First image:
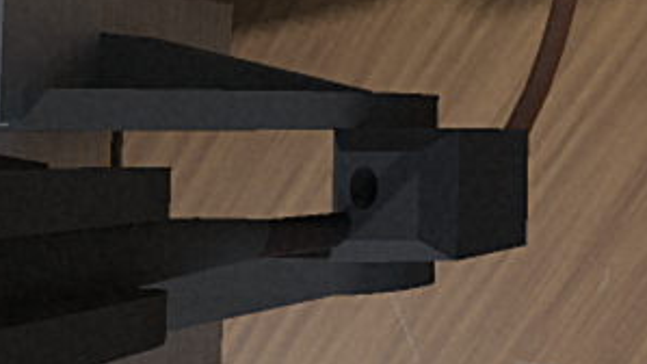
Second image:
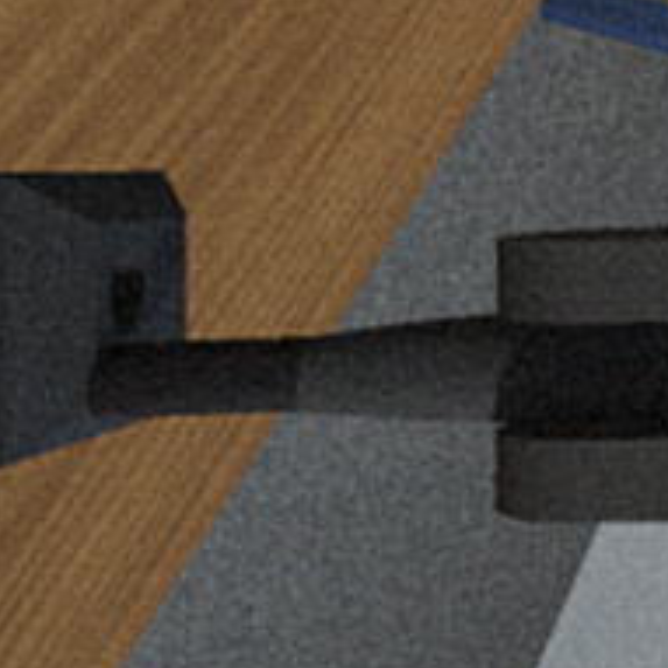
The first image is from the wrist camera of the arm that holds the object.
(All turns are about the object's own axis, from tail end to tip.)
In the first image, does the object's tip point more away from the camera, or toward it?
away

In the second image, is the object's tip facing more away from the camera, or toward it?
away

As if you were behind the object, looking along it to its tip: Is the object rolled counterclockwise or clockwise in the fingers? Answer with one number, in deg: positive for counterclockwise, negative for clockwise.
-26.1

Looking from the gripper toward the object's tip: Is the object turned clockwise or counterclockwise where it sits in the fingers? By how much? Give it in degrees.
clockwise, 26.1°
